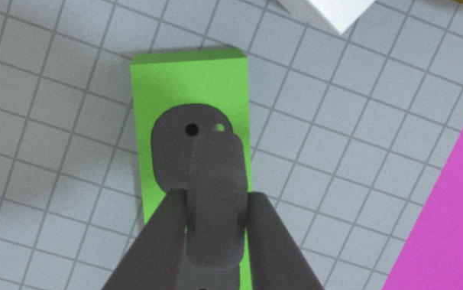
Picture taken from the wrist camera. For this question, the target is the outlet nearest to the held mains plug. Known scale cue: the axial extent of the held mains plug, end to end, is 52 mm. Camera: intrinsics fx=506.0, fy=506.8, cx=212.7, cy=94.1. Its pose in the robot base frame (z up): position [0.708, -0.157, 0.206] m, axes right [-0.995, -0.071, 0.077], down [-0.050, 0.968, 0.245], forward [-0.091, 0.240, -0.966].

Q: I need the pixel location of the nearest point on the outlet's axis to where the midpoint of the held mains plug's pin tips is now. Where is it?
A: (194, 161)

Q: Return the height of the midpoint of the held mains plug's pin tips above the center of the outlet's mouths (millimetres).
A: 9

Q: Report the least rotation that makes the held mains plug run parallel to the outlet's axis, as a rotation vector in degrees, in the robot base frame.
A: [0, -5, 0]

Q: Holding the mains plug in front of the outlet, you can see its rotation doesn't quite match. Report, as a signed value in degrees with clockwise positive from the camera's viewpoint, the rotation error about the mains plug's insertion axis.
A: +5.1 degrees

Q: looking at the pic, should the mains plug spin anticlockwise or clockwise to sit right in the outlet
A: anticlockwise

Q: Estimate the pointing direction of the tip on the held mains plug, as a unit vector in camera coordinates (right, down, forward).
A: [0.01, -0.25, 0.97]

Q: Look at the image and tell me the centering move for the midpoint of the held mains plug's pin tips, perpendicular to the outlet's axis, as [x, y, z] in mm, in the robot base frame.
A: [8.3, 3.6, 0.0]

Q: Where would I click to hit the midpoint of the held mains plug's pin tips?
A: (217, 153)

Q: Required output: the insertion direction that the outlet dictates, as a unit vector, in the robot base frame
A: [0.00, 0.00, -1.00]

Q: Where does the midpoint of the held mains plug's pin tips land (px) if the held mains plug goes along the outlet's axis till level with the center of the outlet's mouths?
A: (215, 145)

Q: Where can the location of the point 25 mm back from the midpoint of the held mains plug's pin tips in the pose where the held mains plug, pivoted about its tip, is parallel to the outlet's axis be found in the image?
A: (224, 181)

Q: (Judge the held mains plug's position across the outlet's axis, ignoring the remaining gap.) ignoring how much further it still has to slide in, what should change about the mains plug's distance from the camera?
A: make it farther

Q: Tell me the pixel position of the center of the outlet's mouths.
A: (193, 153)

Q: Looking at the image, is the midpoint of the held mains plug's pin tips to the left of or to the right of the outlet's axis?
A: Right

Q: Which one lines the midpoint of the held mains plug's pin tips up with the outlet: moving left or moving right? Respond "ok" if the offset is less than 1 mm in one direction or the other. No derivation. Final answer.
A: Left
